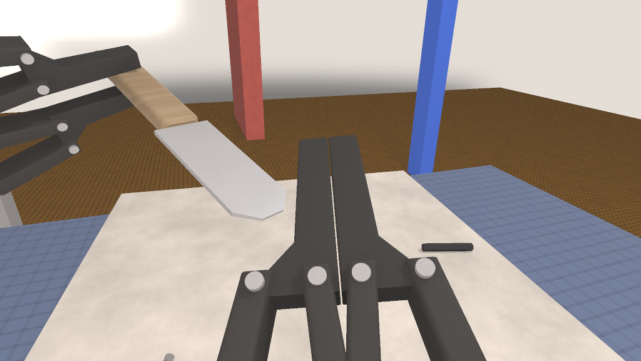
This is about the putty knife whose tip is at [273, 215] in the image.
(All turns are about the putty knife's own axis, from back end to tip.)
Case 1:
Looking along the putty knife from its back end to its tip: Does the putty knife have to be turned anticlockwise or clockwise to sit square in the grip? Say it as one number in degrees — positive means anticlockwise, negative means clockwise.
-12
